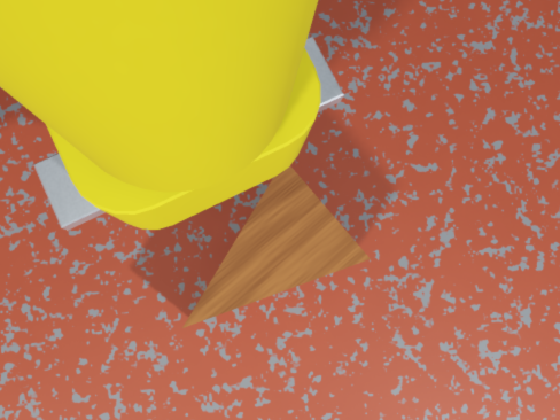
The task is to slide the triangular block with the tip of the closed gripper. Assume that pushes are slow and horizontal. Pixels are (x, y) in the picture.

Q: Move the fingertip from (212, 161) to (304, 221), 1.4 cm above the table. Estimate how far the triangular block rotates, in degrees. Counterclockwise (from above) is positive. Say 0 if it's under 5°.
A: -42
